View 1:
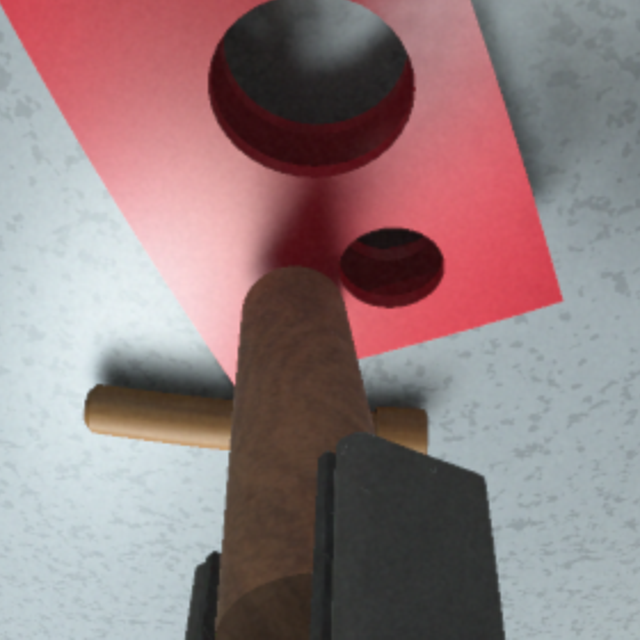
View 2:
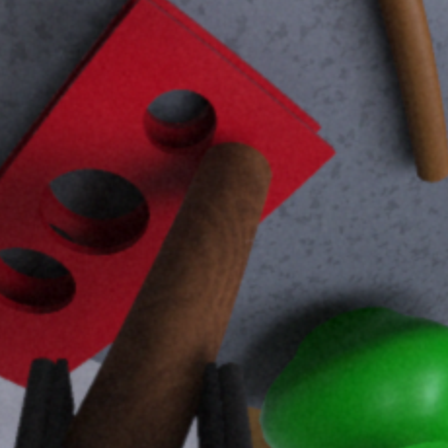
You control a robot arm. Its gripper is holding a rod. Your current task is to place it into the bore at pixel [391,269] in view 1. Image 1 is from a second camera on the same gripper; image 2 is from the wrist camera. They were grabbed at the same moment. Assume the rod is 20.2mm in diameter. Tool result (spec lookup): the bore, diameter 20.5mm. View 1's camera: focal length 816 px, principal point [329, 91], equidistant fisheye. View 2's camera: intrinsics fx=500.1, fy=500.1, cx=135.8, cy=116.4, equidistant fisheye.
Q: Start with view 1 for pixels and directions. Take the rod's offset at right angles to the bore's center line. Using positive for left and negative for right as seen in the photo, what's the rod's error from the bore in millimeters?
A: +18.6 mm

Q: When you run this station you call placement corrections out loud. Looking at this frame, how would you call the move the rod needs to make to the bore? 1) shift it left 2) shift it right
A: 2

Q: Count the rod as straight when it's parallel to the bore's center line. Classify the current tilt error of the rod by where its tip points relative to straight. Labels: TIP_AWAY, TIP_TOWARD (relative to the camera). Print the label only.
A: TIP_AWAY

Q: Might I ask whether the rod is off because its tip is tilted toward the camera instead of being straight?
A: No

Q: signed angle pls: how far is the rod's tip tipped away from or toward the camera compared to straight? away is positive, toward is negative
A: +21°

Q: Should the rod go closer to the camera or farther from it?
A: Closer

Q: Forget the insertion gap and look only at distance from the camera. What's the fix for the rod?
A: Move it toward the camera.

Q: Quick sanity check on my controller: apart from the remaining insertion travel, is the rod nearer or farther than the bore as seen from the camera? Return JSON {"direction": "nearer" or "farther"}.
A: {"direction": "farther"}

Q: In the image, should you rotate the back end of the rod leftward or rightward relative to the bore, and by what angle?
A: Leftward, 5°
